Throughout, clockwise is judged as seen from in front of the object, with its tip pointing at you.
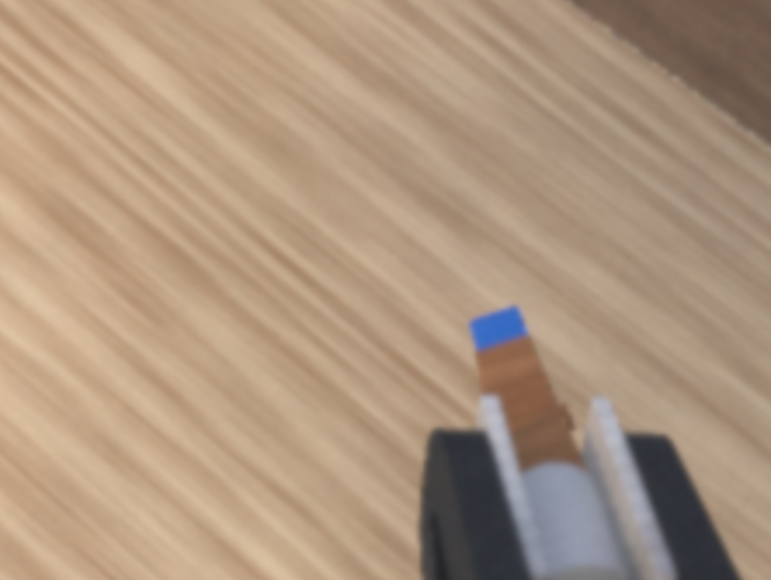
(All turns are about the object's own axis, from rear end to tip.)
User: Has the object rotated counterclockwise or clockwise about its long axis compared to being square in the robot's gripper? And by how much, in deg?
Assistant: 23.6 deg clockwise
